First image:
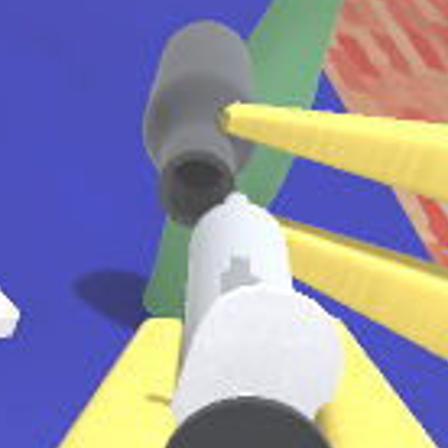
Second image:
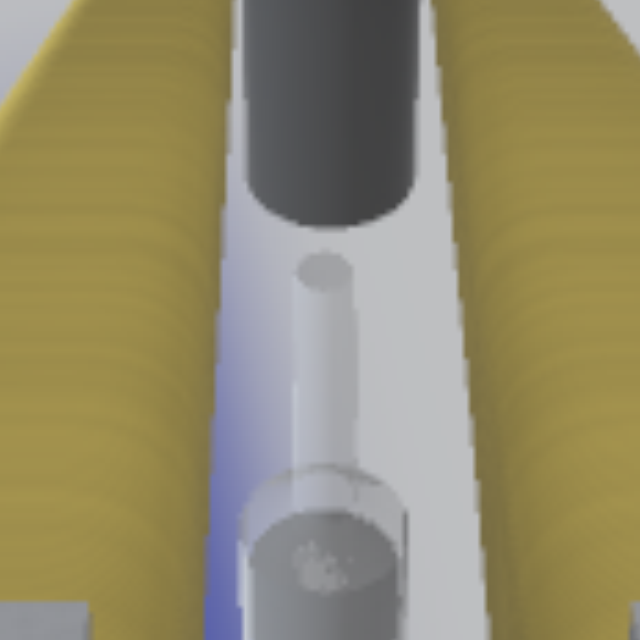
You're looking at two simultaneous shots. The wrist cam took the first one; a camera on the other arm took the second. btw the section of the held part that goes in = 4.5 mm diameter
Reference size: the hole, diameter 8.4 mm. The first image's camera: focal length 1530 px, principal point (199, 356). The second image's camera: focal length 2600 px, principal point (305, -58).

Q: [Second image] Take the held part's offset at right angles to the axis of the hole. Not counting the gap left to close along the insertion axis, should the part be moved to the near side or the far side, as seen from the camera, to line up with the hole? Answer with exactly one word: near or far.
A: far
